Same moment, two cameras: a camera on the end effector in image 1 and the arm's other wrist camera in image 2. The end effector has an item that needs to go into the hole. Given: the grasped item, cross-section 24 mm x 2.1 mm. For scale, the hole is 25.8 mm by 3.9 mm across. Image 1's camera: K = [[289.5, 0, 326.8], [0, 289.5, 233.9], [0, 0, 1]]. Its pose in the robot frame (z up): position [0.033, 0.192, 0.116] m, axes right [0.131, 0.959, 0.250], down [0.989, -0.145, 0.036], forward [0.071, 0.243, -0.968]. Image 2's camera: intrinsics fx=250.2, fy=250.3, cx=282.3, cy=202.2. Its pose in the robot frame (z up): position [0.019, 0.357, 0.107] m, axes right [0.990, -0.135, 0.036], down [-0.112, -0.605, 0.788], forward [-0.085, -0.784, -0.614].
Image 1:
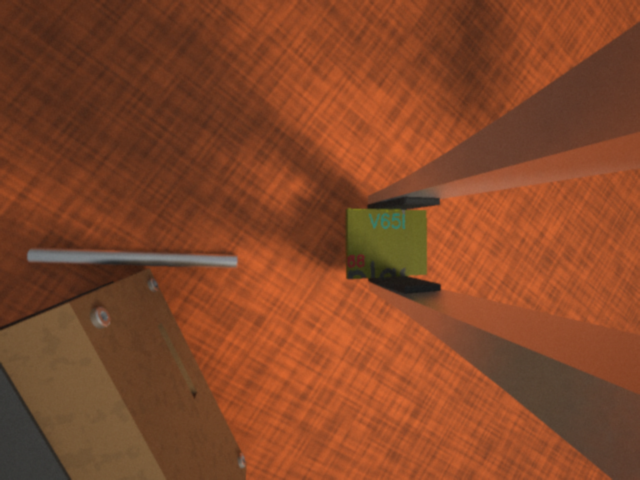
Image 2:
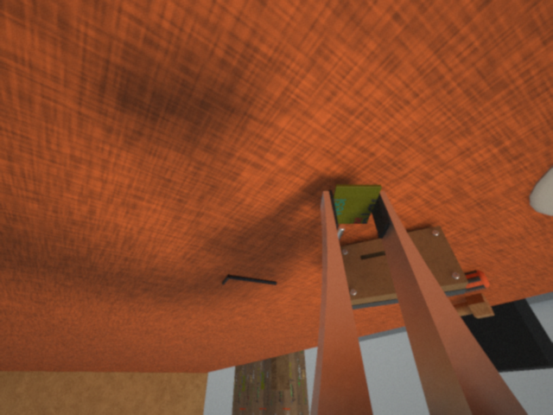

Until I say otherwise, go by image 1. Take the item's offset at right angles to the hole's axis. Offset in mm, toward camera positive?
6.4 mm

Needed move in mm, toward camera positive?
-6.4 mm

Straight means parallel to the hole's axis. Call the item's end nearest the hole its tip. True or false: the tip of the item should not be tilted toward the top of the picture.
True

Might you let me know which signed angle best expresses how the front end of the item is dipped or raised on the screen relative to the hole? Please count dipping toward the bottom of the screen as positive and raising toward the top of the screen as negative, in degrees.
-21°

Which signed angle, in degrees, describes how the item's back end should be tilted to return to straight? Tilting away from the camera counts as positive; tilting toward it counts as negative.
-10°
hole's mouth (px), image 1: (178, 360)
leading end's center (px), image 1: (346, 244)
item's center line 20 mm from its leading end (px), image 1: (397, 242)
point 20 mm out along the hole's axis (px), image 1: (239, 330)
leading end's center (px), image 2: (347, 222)
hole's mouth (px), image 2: (376, 254)
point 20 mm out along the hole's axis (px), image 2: (373, 243)
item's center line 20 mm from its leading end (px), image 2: (353, 201)
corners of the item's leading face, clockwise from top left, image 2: (327, 221), (366, 221), (366, 223), (328, 223)
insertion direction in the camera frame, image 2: [0.38, 0.56, 0.74]
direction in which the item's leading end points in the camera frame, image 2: [0.00, 0.67, 0.75]
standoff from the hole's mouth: 63.5 mm
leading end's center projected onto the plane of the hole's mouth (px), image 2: (362, 261)
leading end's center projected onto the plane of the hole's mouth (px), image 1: (156, 330)
